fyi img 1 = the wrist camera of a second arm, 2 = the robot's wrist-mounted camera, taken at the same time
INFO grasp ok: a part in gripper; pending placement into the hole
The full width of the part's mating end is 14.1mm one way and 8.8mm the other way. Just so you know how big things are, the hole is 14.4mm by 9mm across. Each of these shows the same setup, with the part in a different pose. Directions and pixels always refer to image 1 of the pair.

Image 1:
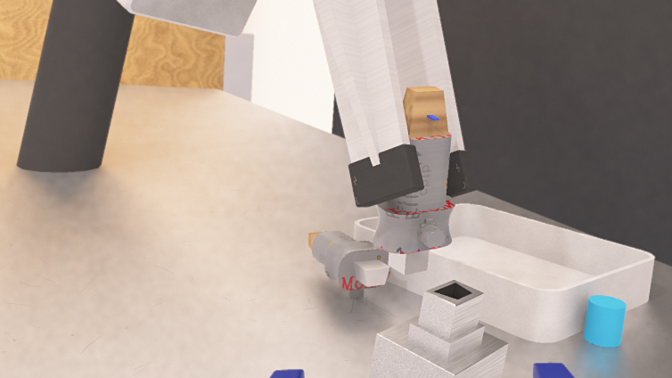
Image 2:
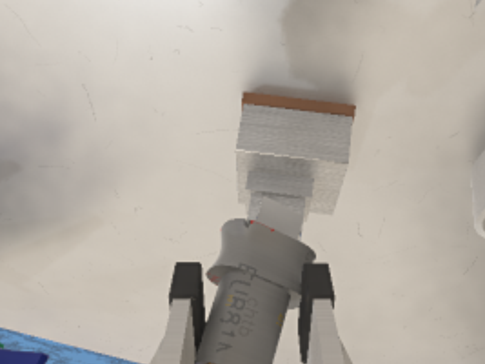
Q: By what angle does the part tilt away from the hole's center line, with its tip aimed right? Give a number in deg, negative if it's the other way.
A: +4.6

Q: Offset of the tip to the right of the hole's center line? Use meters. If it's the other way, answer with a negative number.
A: -0.018

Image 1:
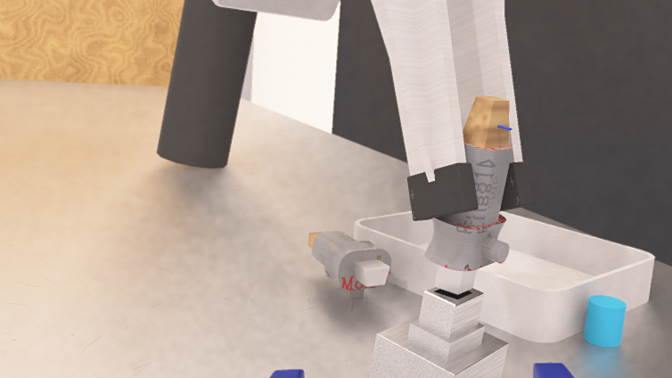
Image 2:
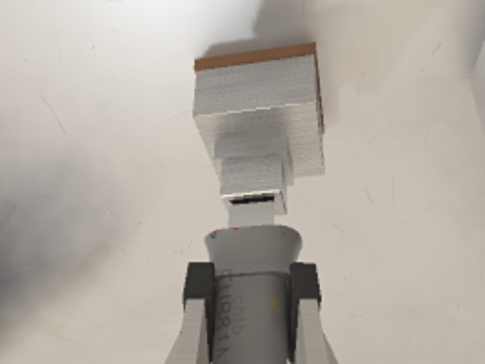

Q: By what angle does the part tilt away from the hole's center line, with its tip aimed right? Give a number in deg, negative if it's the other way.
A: 0.0

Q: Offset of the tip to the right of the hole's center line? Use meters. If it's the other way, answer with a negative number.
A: 0.000

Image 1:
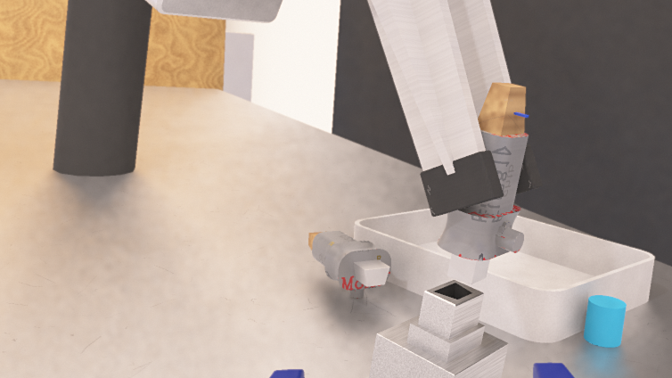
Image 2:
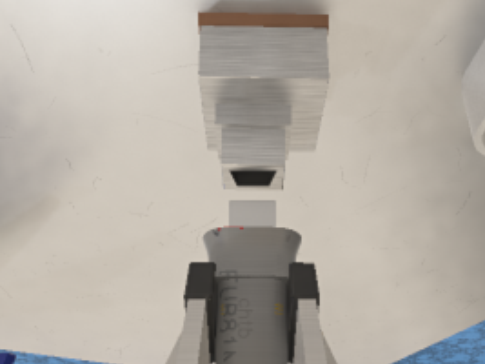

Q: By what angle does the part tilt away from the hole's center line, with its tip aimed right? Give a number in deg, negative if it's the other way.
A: -0.5

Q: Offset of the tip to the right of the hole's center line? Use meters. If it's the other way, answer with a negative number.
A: +0.004
